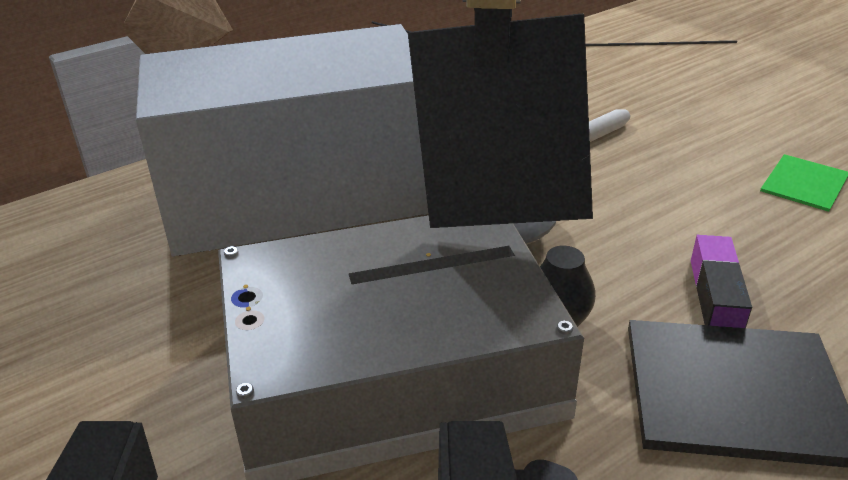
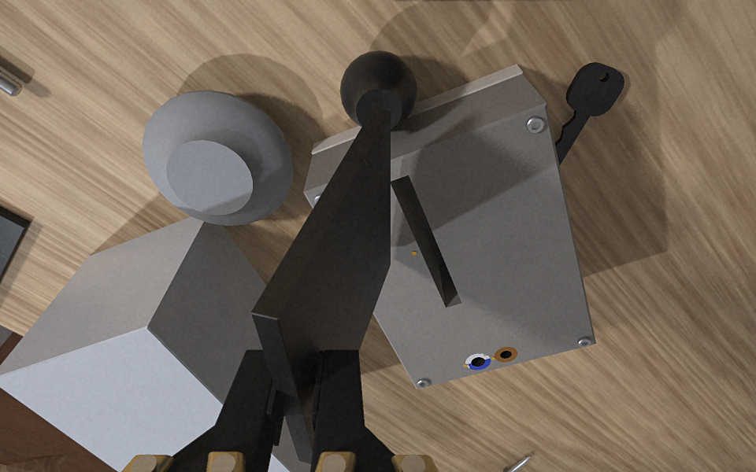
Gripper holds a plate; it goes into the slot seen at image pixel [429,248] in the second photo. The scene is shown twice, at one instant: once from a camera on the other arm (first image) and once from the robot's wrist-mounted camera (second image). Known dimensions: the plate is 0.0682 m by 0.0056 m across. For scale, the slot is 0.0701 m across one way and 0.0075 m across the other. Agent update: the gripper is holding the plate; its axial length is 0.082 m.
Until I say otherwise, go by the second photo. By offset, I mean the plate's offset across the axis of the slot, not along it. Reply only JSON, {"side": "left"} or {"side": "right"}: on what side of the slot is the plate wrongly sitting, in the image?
{"side": "left"}

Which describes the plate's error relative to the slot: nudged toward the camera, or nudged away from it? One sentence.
It's nudged toward the camera.

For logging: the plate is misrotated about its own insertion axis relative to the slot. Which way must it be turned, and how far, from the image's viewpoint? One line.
counterclockwise 22 degrees

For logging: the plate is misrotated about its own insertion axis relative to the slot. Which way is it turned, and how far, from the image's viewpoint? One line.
clockwise 22 degrees

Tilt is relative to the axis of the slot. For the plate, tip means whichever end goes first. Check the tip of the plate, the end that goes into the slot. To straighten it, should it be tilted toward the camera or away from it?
Away from it

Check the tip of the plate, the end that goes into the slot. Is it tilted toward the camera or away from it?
Toward the camera

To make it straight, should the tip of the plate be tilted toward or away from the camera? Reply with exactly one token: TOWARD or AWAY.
AWAY

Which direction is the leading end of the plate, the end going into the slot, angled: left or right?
right

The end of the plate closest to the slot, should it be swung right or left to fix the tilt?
It should be swung left.
